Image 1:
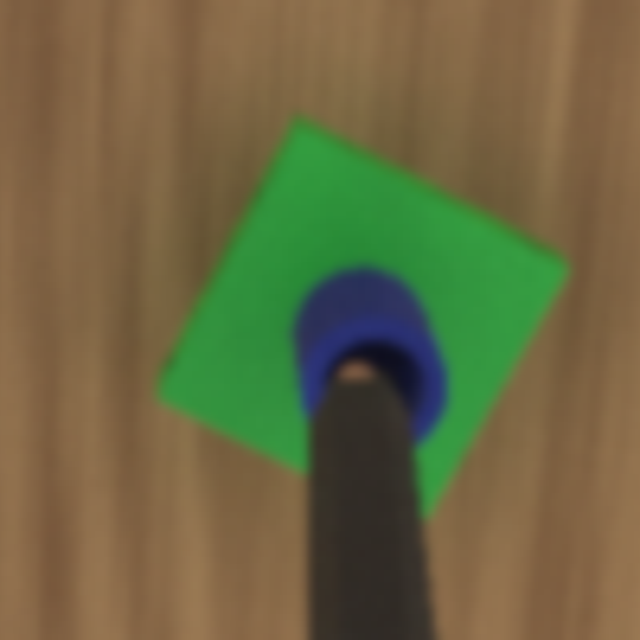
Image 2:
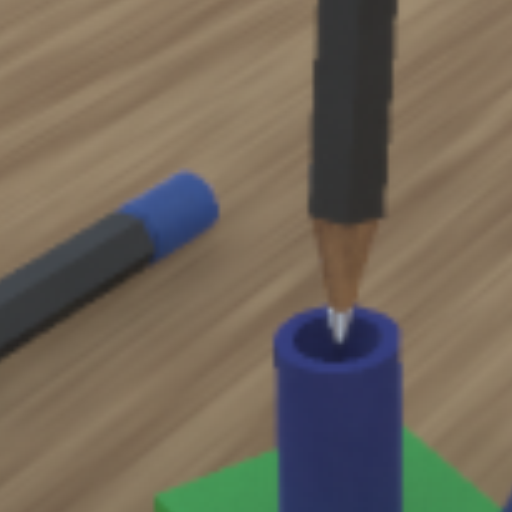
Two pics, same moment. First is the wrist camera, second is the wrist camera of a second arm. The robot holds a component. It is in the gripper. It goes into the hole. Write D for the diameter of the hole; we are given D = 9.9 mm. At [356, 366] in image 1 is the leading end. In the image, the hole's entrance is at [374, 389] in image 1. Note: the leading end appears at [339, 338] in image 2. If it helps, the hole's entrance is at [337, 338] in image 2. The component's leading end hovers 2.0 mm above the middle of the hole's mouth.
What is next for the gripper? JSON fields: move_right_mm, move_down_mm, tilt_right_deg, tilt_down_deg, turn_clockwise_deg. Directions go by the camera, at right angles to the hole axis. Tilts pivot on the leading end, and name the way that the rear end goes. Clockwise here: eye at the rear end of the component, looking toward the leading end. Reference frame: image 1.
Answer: {"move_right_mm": 1.9, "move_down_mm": 2.7, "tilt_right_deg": 2, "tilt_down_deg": -4, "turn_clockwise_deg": 0}

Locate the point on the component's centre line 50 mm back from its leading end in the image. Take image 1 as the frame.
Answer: [367, 555]

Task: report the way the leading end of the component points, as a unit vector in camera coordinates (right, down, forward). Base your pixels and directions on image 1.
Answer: [0.06, -0.42, 0.90]

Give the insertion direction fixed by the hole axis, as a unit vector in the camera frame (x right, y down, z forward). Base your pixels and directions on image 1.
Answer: [0.02, -0.37, 0.93]

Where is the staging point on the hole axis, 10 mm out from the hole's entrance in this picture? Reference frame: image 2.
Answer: [336, 260]

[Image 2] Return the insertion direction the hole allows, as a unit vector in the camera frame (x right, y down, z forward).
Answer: [-0.03, 0.92, 0.38]

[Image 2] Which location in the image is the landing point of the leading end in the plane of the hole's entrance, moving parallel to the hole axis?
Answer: [339, 354]

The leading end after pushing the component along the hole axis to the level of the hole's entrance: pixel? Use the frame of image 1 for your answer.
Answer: [355, 361]

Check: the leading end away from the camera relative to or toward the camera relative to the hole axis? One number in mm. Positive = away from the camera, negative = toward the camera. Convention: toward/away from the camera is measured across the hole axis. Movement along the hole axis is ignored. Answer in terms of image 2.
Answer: -3.3

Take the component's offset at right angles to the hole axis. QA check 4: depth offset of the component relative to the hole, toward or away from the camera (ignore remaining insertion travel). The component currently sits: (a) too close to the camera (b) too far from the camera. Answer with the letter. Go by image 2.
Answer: a
